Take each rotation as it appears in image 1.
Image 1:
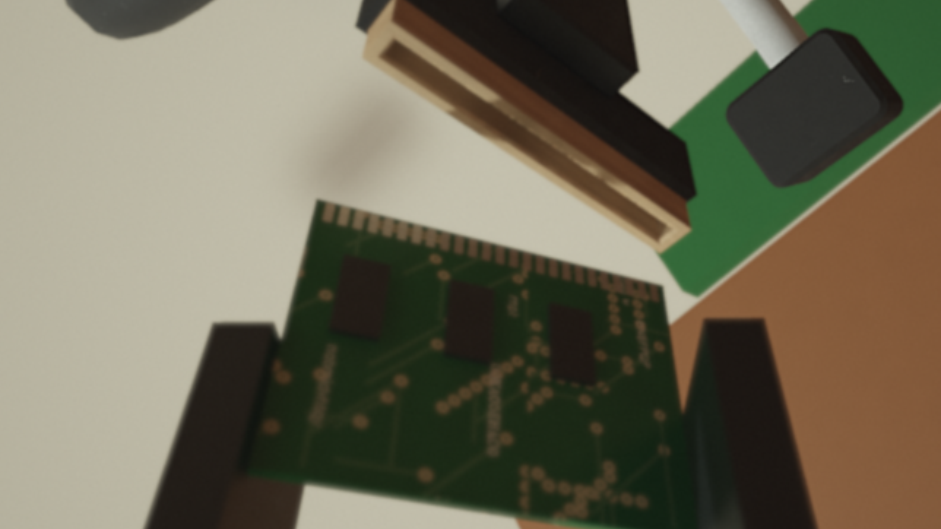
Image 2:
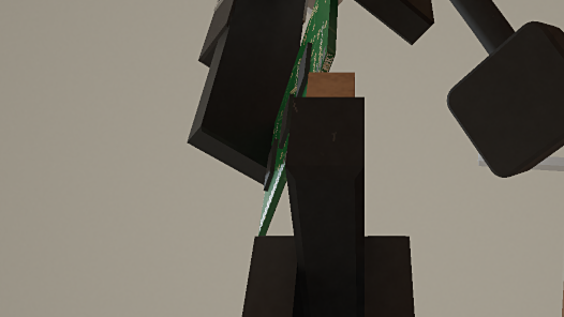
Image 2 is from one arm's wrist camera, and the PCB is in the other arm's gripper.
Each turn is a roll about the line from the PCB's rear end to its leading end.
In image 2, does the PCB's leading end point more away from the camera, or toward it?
Toward
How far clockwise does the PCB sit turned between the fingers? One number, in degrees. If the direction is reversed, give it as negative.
20
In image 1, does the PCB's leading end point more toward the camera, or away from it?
Away
